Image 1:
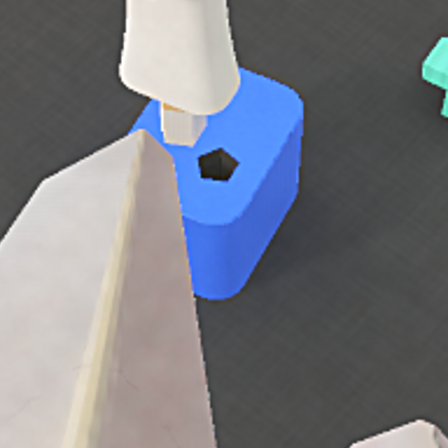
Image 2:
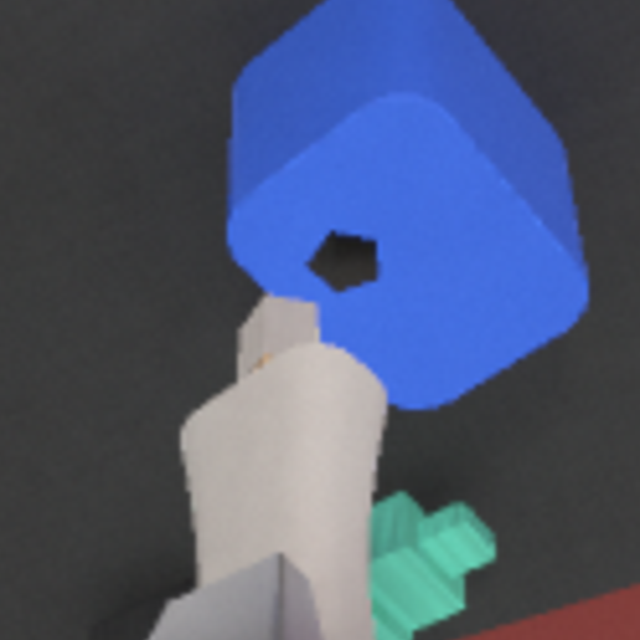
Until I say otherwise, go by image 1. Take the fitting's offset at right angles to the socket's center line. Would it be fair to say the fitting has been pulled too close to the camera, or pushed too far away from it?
pulled

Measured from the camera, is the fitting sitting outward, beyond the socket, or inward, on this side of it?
Inward

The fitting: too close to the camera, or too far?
Too close

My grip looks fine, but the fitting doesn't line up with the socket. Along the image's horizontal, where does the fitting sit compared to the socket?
To the left of it.
